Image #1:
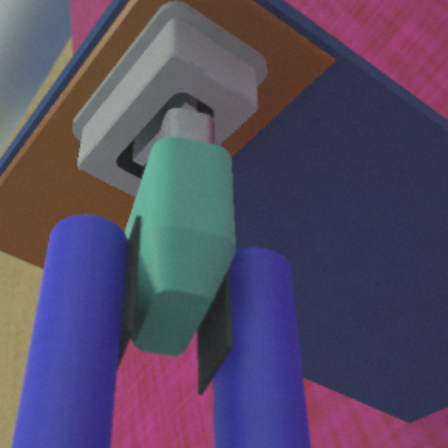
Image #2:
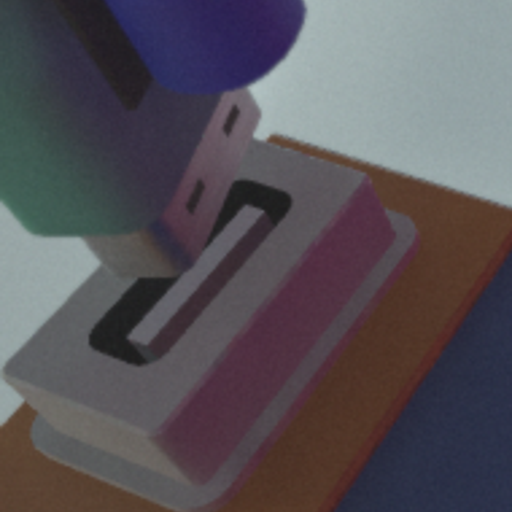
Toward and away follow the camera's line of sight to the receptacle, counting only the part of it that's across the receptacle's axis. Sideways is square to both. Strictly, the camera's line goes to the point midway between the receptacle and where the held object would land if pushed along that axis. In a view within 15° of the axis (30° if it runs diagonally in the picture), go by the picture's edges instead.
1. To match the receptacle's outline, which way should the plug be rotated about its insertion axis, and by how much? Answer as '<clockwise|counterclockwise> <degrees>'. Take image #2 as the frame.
clockwise 21

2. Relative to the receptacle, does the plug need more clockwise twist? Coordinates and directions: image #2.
Yes.

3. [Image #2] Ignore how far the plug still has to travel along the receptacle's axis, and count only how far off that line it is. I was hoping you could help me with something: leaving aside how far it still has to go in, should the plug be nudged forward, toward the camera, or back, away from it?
forward

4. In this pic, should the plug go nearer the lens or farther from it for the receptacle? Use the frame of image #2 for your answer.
Nearer

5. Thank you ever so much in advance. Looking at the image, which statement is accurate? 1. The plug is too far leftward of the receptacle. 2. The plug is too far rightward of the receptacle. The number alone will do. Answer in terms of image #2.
2

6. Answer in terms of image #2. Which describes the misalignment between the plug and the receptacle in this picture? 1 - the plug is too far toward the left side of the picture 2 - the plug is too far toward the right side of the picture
2

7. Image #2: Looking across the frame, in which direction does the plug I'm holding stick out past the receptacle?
To the right.
